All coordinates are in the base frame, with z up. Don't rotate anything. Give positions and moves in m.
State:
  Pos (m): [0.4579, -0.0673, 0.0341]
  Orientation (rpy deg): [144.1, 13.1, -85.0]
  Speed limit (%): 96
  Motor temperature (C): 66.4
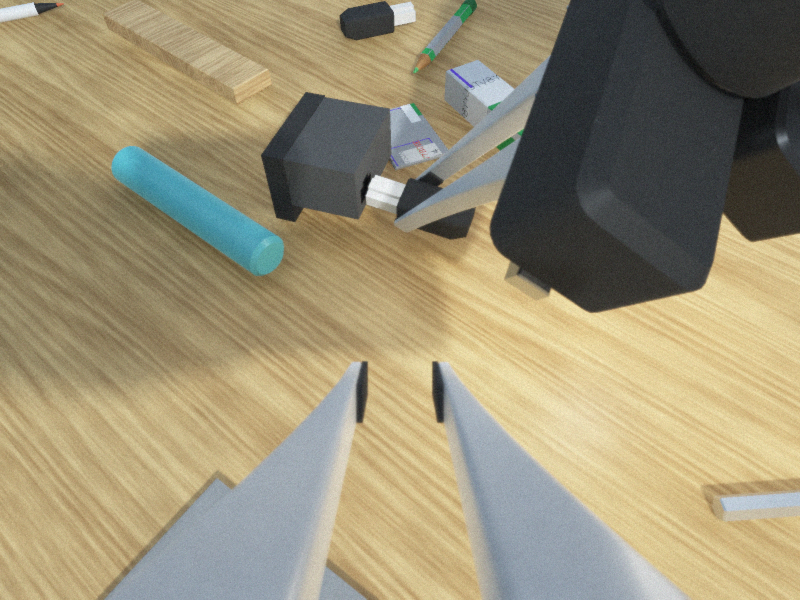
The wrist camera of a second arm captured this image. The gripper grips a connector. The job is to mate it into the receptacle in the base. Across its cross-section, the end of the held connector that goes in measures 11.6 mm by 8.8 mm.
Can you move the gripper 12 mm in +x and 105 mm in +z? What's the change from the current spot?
[0.0120, 0.0000, 0.1050]

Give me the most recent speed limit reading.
96%
